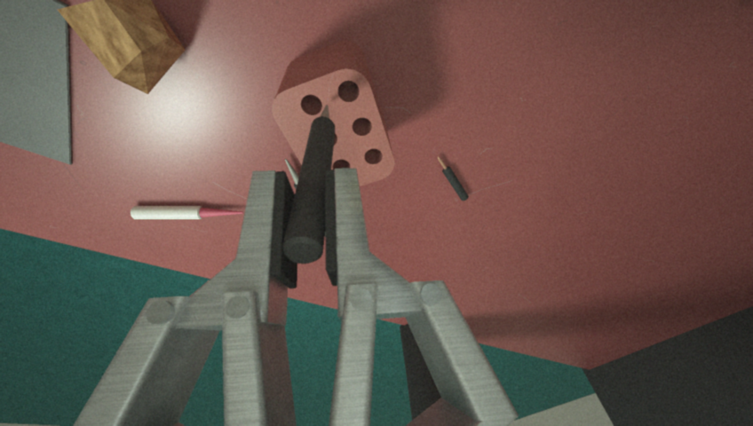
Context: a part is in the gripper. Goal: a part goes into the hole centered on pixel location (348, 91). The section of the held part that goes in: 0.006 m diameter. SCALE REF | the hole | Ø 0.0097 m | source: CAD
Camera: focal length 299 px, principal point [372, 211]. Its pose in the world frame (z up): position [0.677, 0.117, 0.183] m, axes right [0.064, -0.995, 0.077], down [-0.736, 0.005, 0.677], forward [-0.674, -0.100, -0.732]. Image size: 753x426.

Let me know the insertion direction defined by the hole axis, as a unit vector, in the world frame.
[0.00, 0.00, -1.00]
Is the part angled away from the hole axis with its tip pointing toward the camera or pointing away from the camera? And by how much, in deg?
Away, 0.8°
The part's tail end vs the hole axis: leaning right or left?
Left
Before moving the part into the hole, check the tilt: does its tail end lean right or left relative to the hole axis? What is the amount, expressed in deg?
Left, 1.9°
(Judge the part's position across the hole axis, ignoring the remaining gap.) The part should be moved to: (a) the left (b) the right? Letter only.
b
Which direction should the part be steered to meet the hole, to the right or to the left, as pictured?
It should be steered to the right.
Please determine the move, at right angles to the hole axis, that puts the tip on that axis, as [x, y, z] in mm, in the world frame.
[5.5, -9.7, 0.0]
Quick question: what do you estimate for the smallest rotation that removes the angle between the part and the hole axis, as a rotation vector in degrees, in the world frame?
[2, -1, 0]
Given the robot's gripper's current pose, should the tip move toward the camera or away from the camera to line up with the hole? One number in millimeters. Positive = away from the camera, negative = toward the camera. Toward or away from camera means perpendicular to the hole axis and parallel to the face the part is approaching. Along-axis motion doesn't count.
-5.8
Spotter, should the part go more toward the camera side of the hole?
Yes
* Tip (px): [326, 105]
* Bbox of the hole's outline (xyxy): [337, 80, 359, 102]
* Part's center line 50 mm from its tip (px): [316, 167]
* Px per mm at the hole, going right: 2.2
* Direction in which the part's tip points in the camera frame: [-0.05, -0.67, 0.74]
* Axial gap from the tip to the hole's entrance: 3.2 mm
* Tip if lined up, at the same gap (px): [348, 94]
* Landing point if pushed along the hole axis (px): [327, 103]
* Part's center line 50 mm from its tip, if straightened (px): [321, 169]
